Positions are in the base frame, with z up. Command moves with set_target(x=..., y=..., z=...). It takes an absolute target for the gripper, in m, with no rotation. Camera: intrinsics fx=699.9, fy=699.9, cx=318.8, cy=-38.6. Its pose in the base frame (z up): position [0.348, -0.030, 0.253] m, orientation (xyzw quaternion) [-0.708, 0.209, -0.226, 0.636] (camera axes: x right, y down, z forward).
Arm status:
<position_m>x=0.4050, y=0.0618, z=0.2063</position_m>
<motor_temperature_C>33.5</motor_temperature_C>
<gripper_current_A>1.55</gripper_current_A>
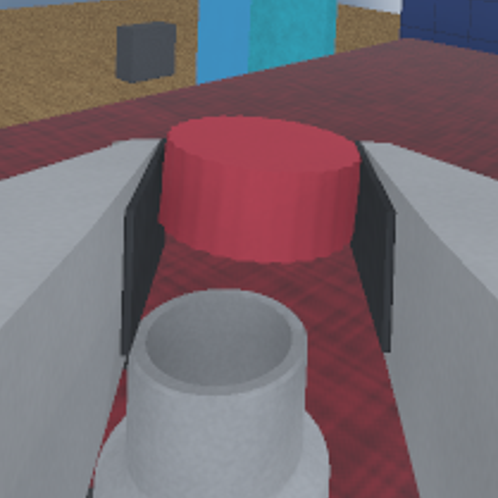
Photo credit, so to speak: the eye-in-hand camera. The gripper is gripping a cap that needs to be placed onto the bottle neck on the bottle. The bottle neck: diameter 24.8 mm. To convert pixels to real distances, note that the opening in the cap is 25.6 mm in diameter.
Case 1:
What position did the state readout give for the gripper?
x=0.4050, y=0.0618, z=0.2063
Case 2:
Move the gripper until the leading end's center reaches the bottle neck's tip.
set_target(x=0.3968, y=0.0568, z=0.1933)
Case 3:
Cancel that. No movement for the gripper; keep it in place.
set_target(x=0.4050, y=0.0618, z=0.2063)
